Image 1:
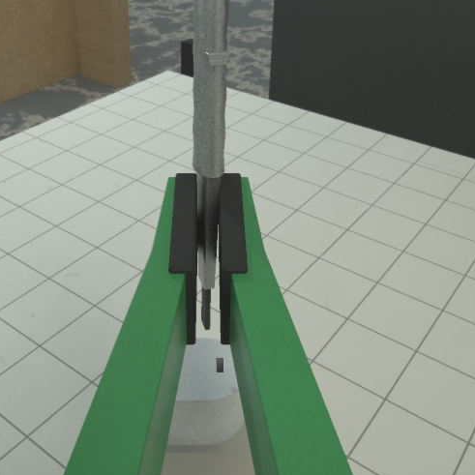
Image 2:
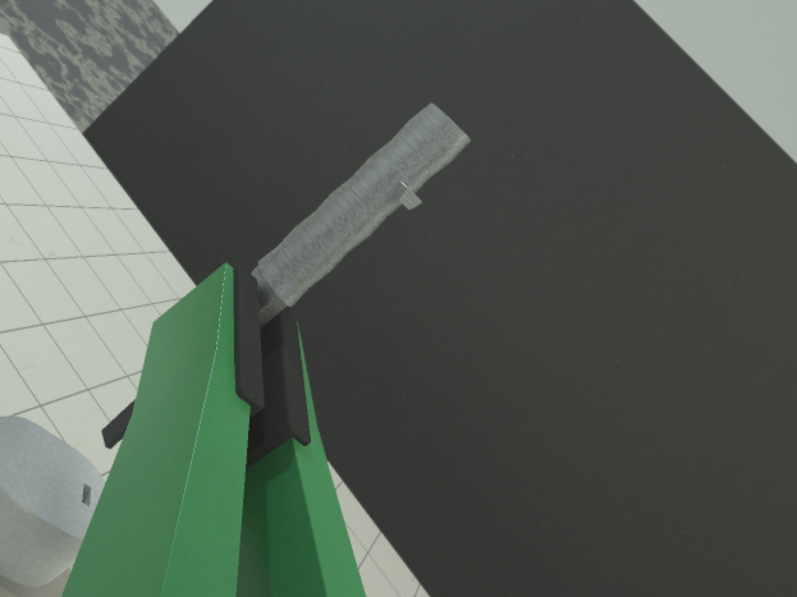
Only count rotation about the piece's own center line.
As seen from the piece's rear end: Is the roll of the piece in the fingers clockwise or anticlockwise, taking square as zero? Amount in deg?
Anticlockwise, 14°
